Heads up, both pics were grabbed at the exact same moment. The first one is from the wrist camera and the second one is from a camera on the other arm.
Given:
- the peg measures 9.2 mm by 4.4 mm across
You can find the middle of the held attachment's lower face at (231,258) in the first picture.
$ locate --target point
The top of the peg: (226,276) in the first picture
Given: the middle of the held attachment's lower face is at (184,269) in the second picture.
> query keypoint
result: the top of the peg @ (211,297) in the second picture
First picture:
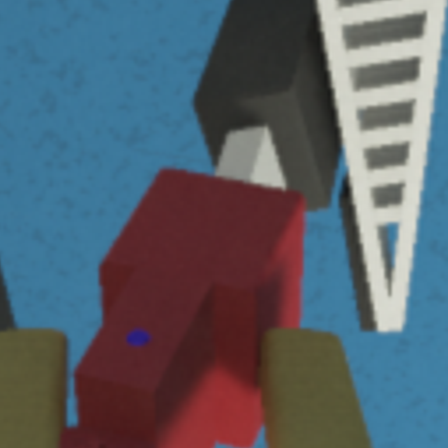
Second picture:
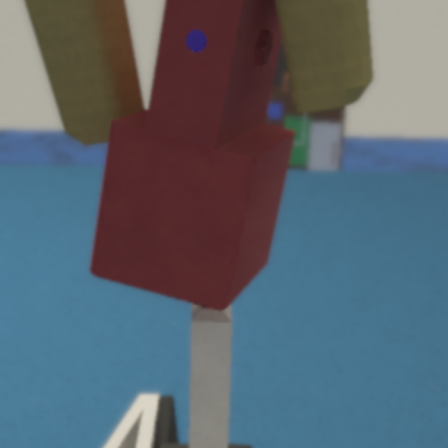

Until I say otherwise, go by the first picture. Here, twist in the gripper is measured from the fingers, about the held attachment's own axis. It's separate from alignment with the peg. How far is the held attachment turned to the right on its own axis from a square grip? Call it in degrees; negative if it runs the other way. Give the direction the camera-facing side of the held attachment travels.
-3
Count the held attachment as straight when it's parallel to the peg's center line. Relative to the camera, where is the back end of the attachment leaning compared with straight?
Away from the camera
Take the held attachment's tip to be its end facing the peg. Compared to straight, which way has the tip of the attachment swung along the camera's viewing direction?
Toward the camera
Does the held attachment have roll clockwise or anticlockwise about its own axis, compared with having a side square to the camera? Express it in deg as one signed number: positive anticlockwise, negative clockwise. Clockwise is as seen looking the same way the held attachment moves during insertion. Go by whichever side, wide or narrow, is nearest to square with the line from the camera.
22
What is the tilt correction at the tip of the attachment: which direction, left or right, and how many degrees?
Left, 8°
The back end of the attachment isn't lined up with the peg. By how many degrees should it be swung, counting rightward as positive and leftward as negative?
+8°
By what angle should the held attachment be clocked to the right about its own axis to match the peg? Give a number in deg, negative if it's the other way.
-17
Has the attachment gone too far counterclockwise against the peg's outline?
No
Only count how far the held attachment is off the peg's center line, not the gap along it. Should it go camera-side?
No.
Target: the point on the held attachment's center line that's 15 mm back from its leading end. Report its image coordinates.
(178,357)
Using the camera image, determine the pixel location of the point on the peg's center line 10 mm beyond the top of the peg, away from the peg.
(208,336)
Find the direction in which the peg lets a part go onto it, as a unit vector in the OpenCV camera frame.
[0.23, -0.61, 0.76]
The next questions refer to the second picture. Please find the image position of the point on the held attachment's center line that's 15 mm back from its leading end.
(209,128)
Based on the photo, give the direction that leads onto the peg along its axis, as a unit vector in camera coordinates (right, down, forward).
[-0.03, 0.93, 0.37]
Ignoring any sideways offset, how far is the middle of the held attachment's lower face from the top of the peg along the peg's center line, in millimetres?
5 mm
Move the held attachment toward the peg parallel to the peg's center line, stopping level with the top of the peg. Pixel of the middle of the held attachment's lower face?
(183,314)
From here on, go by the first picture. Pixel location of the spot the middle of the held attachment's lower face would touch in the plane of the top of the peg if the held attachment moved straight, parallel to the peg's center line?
(240,228)
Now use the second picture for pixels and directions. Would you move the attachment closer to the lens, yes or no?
No
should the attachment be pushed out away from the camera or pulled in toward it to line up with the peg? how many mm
pushed out away from the camera, 5 mm
